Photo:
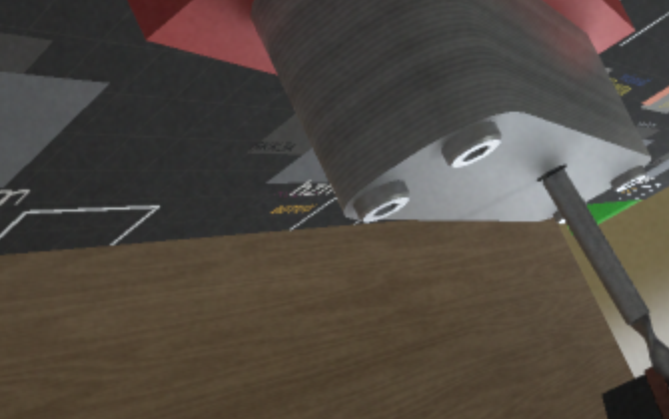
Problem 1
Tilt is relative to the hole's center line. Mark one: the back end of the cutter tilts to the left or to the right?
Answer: right
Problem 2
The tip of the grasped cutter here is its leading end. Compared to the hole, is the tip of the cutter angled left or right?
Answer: Left.
